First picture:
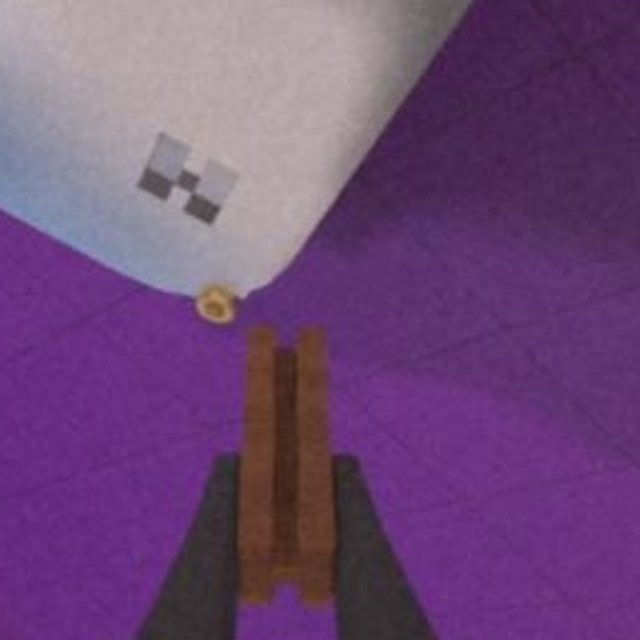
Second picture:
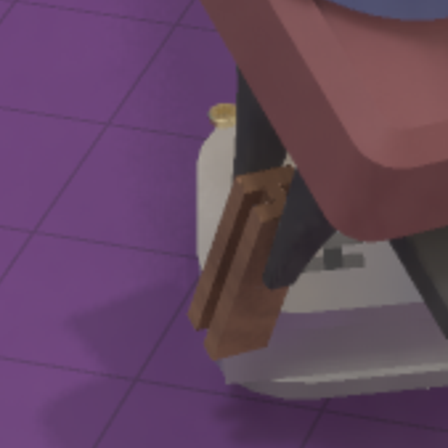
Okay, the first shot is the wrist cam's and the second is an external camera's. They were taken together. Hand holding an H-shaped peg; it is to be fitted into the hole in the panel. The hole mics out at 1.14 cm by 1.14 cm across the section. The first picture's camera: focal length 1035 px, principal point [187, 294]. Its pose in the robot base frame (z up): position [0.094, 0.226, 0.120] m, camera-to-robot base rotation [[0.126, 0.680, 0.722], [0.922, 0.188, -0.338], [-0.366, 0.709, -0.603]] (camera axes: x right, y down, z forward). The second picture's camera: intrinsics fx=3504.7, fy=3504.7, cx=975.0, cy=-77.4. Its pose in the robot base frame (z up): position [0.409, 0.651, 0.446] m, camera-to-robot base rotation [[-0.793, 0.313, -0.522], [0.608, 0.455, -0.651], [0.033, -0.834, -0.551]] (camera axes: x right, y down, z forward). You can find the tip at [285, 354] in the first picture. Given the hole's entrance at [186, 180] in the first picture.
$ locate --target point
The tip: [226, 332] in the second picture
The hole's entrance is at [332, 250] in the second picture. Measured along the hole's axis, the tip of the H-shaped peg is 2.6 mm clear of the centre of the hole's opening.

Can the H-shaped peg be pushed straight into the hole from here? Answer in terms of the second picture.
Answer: Not yet. Tilt the H-shaped peg's tail end 17 degrees to the left and 13 degrees away from the viewer, pivoting on its tip. Roll it 25 degrees clockwise, as seen from its tail end. Move the H-shaped peg 20.4 mm to the right and 23.3 mm away from the viewer. Then push it straight in.
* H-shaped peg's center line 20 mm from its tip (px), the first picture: [285, 454]
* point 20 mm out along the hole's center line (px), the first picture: [125, 288]
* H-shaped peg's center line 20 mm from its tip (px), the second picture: [251, 262]
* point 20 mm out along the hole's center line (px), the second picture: [325, 166]
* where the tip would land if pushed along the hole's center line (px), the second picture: [227, 343]
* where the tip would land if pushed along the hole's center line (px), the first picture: [291, 340]
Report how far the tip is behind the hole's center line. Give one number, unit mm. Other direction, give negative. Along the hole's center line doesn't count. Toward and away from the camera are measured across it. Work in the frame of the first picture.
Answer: +21.3
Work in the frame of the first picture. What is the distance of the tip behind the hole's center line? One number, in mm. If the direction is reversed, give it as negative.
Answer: +21.3
